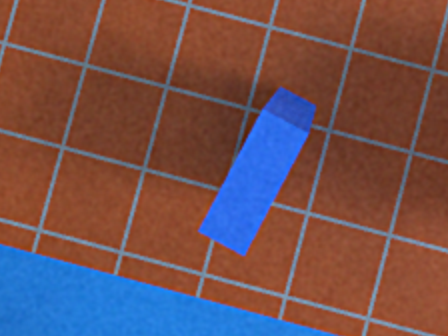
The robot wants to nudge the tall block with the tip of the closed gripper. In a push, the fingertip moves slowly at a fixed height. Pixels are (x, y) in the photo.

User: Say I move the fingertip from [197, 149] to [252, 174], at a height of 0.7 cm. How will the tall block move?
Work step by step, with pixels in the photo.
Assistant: In the photo, it goes mostly right.
The center of mass is at [264, 160]. Projected to the push's height, it's at [272, 146].
The push's line passes below the center of mass.
Pushing right, below the center of mass, turns it counterclockwise.
Answer: It slides, and turns counterclockwise by about 30° (seen from above).
